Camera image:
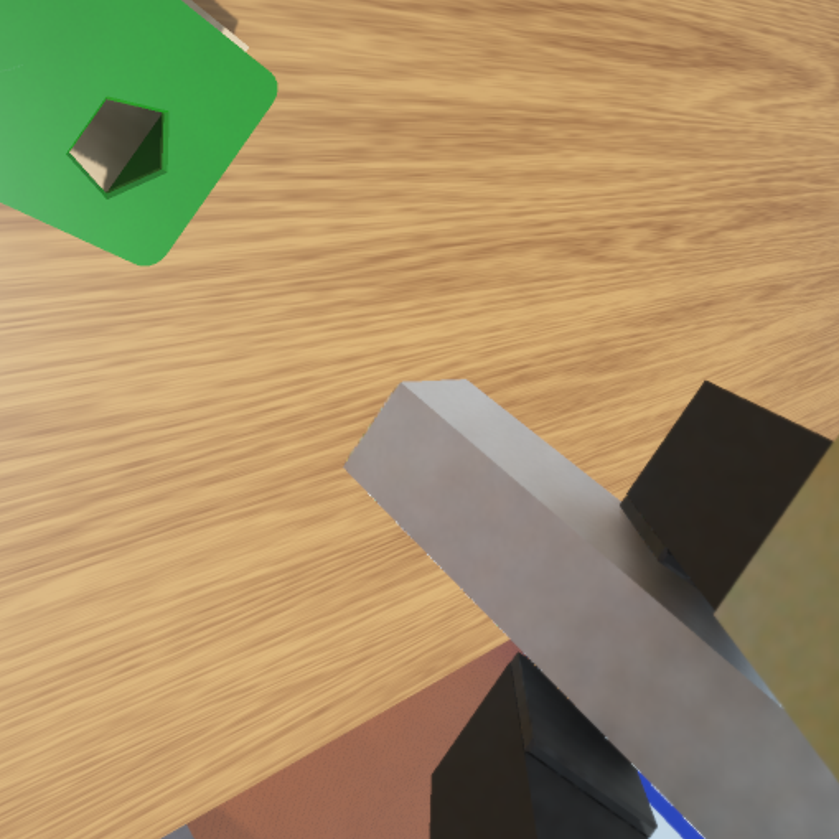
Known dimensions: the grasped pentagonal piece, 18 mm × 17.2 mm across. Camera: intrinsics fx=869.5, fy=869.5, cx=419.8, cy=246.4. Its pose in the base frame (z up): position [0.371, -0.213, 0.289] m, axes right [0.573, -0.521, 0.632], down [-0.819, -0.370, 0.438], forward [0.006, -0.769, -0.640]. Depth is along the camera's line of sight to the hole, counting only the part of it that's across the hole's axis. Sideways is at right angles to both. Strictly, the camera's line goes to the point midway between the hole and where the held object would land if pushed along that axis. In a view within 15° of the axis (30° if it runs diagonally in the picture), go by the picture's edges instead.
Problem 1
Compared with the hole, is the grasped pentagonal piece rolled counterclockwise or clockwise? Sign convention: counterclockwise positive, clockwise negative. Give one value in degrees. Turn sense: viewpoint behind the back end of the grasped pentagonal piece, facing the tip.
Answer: 1
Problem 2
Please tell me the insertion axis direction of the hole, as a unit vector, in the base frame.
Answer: [0.00, 0.00, -1.00]
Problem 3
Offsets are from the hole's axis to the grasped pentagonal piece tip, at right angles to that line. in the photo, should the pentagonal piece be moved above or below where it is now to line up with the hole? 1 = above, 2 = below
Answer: 1
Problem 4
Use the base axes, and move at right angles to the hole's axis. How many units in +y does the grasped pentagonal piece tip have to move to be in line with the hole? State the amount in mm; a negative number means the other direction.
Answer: -3.2
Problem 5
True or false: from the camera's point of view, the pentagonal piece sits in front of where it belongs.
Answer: True
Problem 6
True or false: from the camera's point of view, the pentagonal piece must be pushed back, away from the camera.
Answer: True
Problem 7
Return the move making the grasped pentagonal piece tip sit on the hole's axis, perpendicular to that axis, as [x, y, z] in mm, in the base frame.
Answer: [2.9, -3.2, 0.0]
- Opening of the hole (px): [124, 147]
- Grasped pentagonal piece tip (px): [405, 434]
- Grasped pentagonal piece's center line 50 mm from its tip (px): [801, 794]
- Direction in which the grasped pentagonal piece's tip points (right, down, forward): [-0.64, -0.43, 0.64]
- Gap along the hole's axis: 88.5 mm
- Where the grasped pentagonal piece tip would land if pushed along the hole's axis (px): [101, 152]
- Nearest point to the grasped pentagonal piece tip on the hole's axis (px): [433, 419]
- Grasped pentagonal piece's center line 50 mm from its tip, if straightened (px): [799, 798]
